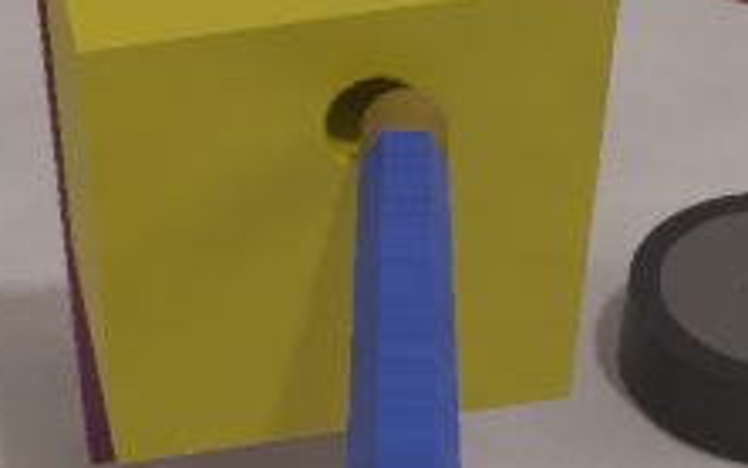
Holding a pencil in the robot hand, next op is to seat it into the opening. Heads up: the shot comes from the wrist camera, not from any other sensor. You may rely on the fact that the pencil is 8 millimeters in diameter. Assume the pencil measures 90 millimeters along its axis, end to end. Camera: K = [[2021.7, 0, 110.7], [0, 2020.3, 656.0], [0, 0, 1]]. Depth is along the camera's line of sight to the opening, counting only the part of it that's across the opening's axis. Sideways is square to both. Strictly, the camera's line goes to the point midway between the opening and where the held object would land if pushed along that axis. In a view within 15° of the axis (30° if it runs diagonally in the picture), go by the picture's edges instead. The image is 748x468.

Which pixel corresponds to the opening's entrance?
(372, 122)

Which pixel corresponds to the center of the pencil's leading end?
(403, 126)

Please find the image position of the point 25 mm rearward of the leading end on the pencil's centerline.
(403, 250)

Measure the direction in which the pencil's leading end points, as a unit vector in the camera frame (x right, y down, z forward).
[0.11, -0.62, 0.78]

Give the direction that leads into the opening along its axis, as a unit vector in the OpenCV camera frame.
[-0.14, -0.73, 0.67]

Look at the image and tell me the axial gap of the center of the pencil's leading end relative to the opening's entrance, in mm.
1.0

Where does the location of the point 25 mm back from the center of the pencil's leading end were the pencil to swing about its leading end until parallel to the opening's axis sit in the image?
(472, 291)

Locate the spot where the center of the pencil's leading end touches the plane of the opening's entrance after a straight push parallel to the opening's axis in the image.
(401, 119)

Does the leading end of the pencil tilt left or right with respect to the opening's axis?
right

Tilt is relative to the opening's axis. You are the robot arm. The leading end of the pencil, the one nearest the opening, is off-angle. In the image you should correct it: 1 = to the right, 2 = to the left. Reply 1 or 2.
2

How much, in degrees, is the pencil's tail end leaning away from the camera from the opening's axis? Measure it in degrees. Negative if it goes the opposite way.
-15

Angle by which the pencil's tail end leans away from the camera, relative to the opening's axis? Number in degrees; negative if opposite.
-15

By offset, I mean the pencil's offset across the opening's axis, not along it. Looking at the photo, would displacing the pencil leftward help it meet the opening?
Yes

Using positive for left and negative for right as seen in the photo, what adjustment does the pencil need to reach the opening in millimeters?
+2.5 mm

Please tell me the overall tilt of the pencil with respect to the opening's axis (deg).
17
